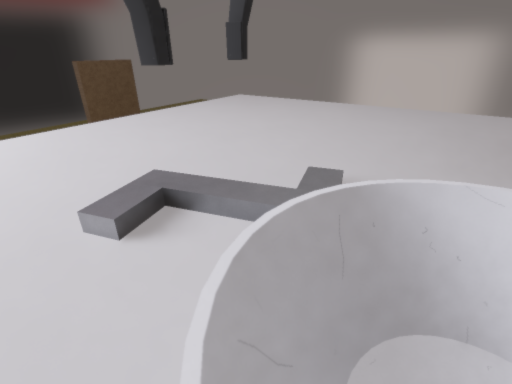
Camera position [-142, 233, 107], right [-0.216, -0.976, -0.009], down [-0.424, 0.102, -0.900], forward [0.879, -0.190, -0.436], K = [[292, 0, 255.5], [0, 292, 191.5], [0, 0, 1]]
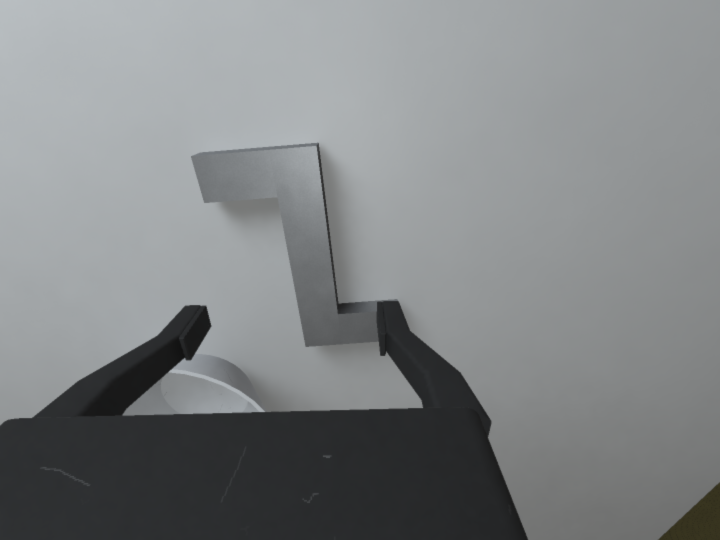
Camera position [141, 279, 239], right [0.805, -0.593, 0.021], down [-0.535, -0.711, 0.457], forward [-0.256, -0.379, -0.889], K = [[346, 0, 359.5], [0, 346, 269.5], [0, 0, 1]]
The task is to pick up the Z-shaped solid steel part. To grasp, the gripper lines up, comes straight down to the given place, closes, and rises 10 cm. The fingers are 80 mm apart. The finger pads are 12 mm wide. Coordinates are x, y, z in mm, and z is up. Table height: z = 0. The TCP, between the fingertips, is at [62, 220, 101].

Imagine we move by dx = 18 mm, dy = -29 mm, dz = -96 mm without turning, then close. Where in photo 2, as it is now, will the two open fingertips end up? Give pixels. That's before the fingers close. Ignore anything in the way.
[303, 255] and [410, 253]

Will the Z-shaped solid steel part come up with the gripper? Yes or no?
No

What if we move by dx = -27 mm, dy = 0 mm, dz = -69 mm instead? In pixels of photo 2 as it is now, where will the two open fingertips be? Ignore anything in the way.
[219, 276] and [337, 274]

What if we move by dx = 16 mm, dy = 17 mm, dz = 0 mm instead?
[205, 271] and [384, 267]

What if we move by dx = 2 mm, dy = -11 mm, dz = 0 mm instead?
[229, 328] and [392, 324]

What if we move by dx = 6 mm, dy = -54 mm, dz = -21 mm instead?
[299, 350] and [435, 347]

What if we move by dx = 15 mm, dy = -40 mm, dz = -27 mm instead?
[297, 321] and [435, 318]

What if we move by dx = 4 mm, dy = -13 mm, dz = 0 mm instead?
[234, 328] and [397, 325]
